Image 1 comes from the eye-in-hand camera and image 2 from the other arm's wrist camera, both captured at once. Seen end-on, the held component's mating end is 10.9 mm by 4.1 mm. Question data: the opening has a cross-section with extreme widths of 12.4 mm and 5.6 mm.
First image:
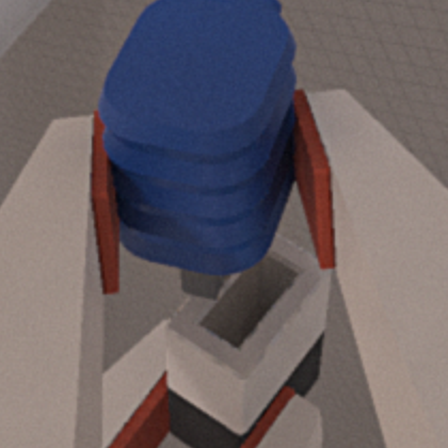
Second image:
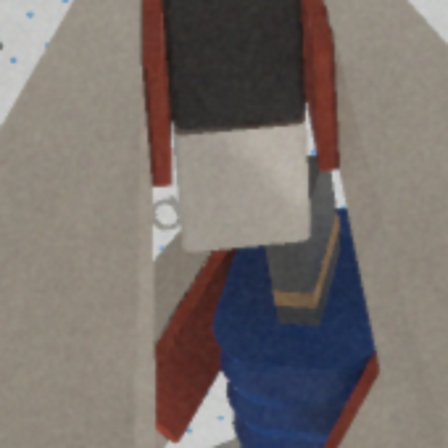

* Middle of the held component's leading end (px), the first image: (214, 265)
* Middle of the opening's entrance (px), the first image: (249, 295)
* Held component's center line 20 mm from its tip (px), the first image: (205, 149)
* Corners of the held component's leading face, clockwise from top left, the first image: (212, 231), (240, 238), (216, 300), (186, 294)
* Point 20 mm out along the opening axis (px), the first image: (253, 194)
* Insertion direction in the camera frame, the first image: [-0.03, 0.69, 0.73]
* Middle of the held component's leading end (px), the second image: (295, 189)
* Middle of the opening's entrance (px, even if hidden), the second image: (240, 183)
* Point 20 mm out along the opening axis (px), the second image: (250, 338)
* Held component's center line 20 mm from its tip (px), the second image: (319, 334)
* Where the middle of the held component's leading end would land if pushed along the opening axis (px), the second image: (295, 177)
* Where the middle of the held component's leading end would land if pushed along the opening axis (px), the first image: (214, 272)
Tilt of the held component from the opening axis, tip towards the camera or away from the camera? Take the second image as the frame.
Towards
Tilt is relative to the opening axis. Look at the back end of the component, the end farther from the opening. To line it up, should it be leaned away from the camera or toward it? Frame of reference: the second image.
Toward it
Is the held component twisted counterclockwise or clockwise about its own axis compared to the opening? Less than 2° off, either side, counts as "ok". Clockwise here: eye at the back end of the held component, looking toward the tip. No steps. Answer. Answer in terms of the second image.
Counterclockwise
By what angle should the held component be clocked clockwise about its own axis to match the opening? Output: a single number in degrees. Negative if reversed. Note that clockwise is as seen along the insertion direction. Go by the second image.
19
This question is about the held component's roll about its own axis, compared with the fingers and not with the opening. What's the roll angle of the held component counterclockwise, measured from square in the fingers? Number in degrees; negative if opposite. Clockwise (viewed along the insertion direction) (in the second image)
-23
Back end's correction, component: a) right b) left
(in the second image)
b
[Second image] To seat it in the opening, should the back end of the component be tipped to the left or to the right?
left
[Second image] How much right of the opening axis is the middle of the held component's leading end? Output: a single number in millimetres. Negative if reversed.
5.2
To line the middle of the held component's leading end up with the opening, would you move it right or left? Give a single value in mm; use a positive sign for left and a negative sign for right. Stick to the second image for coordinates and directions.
5.2
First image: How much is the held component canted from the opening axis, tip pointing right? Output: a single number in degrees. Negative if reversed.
3
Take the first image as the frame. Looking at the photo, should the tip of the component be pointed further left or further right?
It should be pointed further left.
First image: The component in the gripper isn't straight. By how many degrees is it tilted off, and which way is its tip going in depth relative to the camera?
5°, tip toward the camera
